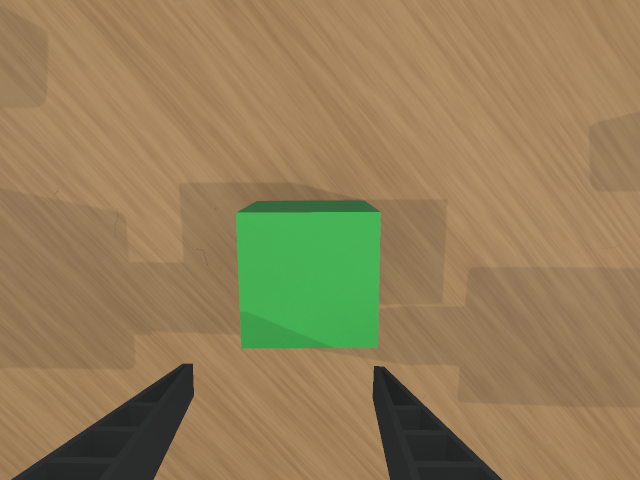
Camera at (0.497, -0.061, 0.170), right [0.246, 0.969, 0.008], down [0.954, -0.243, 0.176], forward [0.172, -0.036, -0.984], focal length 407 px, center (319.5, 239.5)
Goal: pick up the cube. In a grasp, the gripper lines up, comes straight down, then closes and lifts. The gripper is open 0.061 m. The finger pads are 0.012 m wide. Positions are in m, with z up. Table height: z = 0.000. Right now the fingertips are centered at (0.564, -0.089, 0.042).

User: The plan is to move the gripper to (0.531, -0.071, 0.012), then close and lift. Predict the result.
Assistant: It's held firmly, and lifts cleanly.
